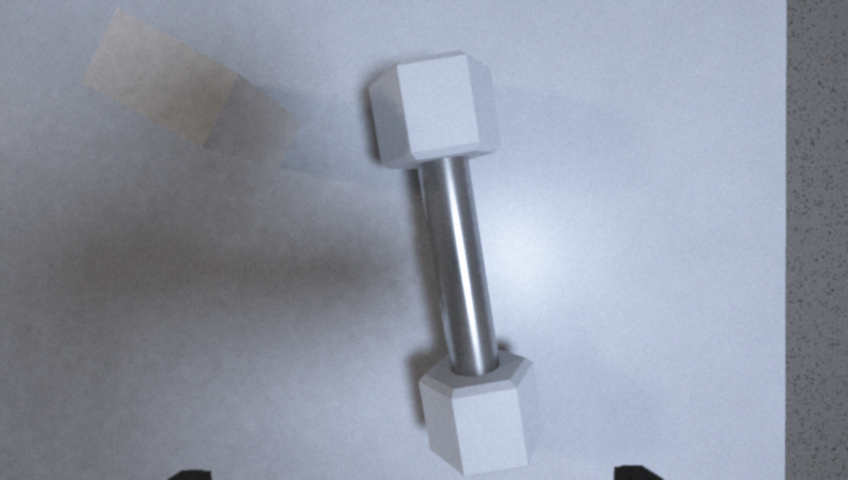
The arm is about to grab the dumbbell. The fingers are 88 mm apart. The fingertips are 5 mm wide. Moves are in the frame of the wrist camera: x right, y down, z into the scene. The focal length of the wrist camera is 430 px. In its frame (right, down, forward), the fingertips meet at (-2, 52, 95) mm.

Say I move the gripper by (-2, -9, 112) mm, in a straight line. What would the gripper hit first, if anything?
Nothing

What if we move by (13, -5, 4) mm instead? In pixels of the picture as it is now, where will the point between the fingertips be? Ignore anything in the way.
(470, 445)

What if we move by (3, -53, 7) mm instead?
(427, 238)

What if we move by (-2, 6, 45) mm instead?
(411, 419)

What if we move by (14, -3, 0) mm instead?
(478, 465)
